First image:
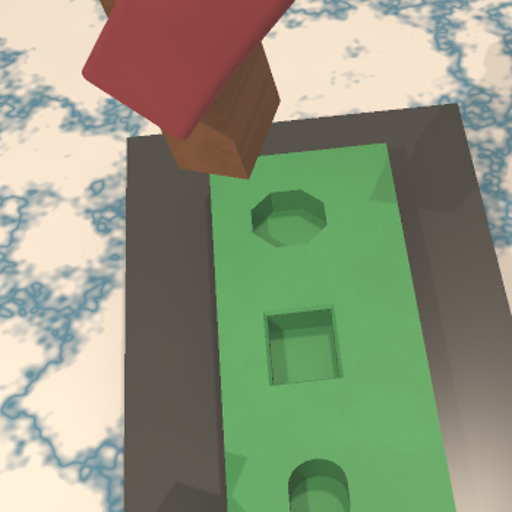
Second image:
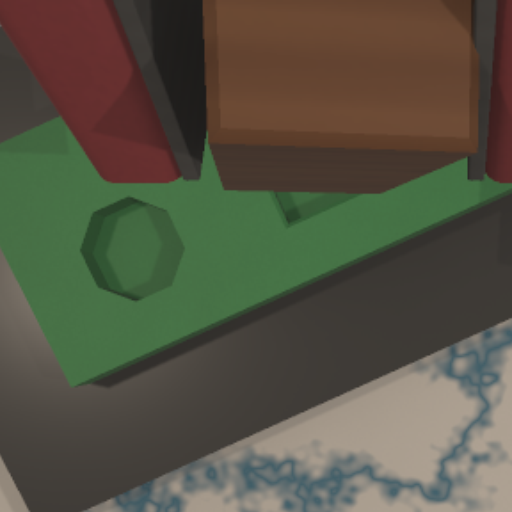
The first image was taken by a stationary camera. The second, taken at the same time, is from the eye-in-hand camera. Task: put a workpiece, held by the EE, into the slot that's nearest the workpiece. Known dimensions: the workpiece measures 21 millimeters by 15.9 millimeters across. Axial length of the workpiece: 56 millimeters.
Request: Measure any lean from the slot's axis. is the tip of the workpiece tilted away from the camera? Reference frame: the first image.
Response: yes
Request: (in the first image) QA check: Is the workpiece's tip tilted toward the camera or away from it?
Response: The tip is tilted 7° away from the camera.
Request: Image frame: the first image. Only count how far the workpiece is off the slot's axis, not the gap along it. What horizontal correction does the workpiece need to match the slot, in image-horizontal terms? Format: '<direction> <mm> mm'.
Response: right 10.1 mm
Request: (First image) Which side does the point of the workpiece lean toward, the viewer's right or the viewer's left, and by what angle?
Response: The viewer's right, 8°
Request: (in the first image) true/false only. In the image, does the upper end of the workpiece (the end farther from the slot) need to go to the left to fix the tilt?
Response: false
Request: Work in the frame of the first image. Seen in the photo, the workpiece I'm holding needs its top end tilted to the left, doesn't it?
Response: No
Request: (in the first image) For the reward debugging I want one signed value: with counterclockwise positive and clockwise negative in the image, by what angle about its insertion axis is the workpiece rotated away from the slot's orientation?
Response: -24°
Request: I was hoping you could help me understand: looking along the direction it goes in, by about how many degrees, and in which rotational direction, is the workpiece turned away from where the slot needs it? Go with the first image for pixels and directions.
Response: 24° clockwise
